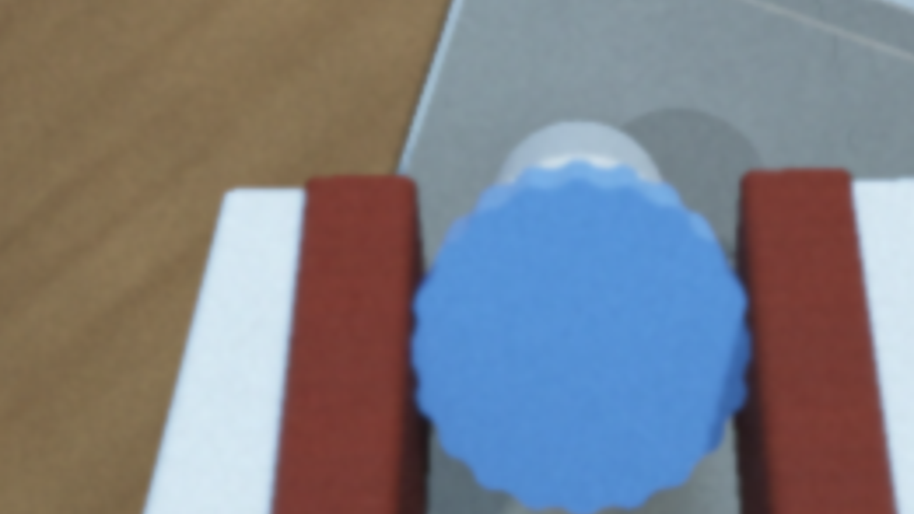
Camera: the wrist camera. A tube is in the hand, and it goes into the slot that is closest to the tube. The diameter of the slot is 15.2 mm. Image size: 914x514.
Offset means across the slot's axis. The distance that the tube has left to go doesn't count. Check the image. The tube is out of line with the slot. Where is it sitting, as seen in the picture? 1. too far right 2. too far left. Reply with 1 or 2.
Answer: 2

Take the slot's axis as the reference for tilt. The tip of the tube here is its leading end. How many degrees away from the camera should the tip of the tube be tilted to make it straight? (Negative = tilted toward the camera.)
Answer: -9°

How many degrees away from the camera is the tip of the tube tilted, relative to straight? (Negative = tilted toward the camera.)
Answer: 9°

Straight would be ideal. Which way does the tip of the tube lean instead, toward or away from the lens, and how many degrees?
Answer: Away from the lens, 9°

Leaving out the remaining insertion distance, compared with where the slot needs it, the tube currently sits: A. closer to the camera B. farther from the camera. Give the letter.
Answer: B

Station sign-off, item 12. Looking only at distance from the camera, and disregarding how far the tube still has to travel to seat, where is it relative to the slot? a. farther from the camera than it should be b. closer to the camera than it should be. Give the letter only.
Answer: a

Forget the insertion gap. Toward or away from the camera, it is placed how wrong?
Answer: Too far away from the camera

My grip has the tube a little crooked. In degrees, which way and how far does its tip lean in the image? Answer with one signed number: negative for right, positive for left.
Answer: 2°
